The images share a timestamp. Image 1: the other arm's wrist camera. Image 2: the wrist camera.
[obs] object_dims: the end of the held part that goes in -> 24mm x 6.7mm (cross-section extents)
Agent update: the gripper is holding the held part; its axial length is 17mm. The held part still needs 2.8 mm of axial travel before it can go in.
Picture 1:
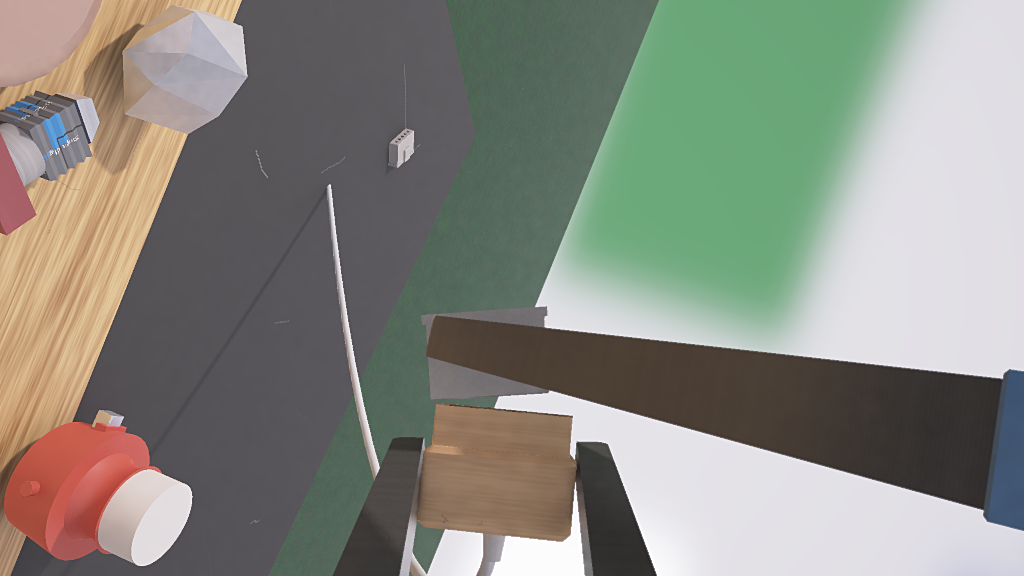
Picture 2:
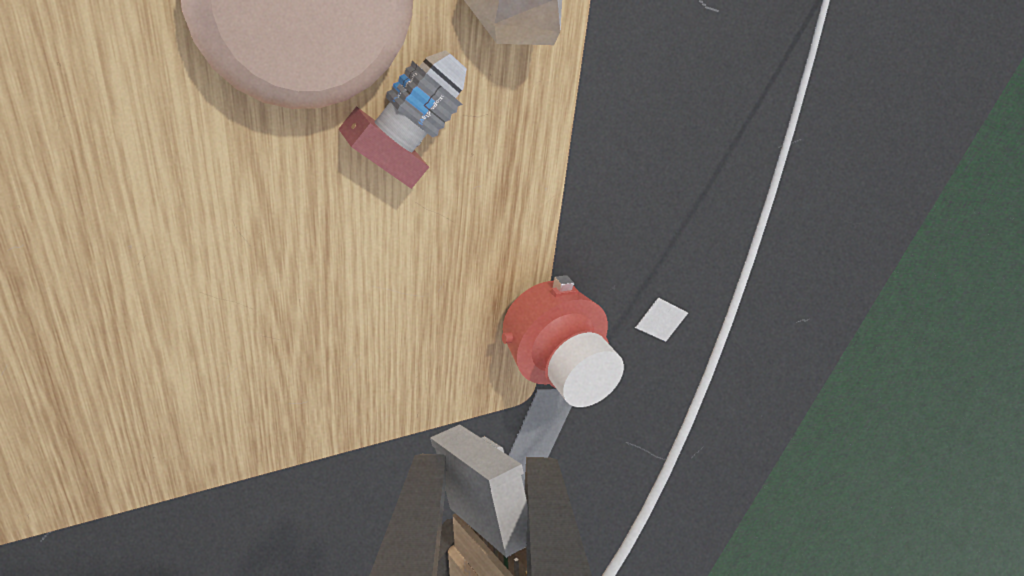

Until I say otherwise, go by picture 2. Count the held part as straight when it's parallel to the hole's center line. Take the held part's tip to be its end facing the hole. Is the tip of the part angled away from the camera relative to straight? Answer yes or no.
no
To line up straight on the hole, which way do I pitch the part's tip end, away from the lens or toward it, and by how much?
Away from the lens, 5°
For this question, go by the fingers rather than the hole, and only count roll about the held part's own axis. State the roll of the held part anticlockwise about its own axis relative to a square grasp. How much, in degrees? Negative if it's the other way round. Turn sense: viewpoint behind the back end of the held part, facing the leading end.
31
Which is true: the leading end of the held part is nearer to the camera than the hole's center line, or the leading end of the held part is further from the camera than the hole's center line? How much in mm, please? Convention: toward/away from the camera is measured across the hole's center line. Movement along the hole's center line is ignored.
further, 1.9 mm
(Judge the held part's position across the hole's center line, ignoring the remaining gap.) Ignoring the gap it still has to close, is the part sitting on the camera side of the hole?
No
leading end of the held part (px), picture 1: [491, 395]
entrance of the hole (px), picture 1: [505, 410]
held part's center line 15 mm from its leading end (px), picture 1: [486, 322]
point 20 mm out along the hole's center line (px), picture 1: [514, 314]
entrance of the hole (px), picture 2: [505, 541]
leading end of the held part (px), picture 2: [490, 525]
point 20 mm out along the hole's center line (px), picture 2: [502, 457]
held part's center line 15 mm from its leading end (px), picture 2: [475, 460]
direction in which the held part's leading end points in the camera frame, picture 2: [0.19, 0.94, 0.27]
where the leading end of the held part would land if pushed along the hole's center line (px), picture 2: [491, 536]
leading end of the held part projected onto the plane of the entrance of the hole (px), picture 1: [490, 408]
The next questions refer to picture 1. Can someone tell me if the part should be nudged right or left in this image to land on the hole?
It should be nudged right.
